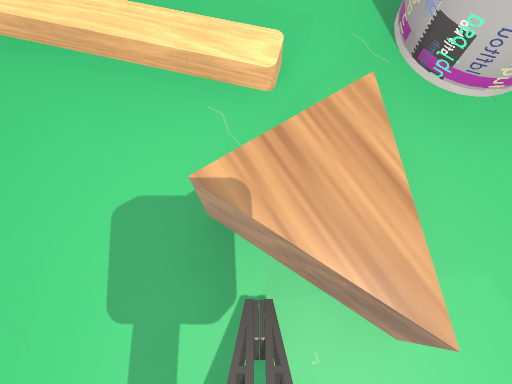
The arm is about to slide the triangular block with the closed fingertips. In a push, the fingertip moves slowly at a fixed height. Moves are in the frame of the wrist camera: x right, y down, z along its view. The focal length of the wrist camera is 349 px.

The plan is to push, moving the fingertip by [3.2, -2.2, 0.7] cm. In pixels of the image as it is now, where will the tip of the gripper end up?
[339, 246]

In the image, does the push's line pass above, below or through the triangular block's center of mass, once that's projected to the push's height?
Below it

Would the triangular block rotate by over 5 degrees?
Yes

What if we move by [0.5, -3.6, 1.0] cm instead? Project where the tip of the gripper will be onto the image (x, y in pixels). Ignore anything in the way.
[271, 210]

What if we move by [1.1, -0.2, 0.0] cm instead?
[287, 304]

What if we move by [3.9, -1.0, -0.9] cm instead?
[373, 289]
